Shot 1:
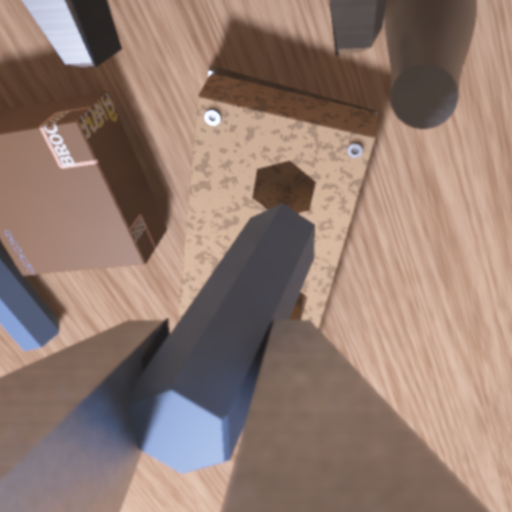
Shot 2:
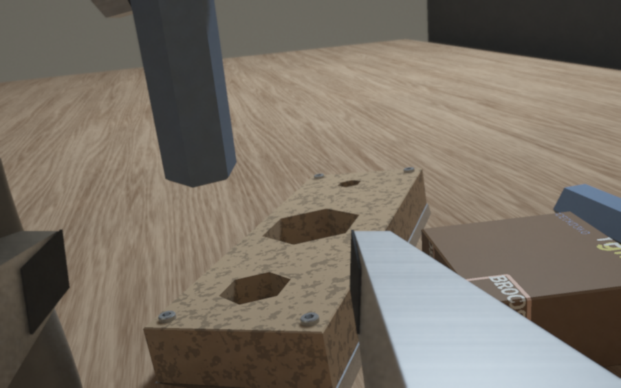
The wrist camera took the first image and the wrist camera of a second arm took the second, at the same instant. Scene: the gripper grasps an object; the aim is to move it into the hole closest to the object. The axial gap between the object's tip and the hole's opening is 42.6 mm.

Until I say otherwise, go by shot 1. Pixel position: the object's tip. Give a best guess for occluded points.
(283, 237)

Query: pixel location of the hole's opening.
(283, 190)

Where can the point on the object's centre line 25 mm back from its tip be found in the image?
(259, 280)

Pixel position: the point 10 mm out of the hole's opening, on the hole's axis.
(280, 205)

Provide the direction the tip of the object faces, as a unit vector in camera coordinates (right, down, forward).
[0.18, -0.49, 0.85]

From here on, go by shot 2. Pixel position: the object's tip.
(202, 173)

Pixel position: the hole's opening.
(255, 287)

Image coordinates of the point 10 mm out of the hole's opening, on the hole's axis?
(249, 259)

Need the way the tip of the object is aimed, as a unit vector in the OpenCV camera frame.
[0.07, 0.89, 0.45]

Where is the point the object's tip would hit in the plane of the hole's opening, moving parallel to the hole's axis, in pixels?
(231, 304)

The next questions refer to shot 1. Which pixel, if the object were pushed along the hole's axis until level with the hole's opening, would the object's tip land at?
(298, 163)

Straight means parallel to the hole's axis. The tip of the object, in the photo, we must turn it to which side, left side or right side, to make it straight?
left

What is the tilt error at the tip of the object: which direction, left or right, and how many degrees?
Right, 8.3°

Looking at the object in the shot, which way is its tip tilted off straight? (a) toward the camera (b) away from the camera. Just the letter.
b

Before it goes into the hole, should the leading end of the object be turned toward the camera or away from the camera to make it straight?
toward

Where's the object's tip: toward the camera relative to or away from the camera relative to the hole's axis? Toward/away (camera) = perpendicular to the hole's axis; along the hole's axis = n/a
Toward

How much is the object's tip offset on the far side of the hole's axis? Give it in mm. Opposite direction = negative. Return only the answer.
-12

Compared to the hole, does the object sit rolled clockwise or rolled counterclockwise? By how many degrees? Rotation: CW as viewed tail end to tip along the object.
11.5 deg counterclockwise

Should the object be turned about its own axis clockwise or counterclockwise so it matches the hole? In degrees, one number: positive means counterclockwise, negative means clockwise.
-11.5

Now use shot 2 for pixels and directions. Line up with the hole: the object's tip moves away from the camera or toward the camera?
Away
